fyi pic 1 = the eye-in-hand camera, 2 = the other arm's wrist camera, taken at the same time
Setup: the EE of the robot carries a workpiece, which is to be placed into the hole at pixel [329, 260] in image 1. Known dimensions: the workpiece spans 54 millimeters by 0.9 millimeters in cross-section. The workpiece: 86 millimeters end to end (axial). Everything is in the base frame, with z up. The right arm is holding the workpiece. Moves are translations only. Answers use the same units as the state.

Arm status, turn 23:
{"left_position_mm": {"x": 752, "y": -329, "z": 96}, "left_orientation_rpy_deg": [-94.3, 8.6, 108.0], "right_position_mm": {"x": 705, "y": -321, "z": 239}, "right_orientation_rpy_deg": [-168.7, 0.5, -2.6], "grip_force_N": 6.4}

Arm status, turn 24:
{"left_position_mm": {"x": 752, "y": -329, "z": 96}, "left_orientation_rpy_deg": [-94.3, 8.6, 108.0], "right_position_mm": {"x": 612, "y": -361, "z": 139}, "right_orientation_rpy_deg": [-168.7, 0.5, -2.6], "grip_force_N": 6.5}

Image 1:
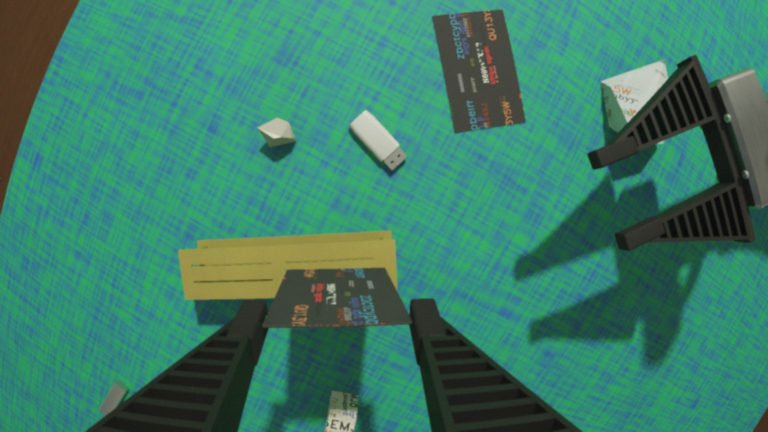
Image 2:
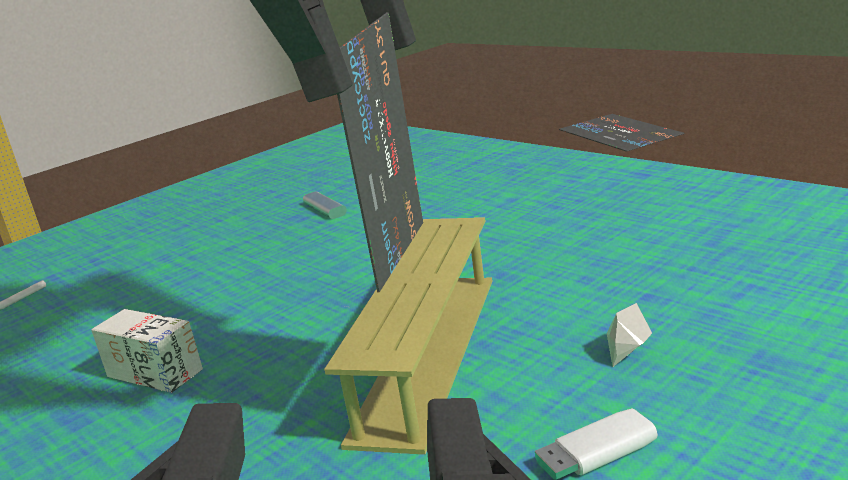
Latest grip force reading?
6.5 N
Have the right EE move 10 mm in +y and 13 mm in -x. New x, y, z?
{"x": 599, "y": -351, "z": 139}
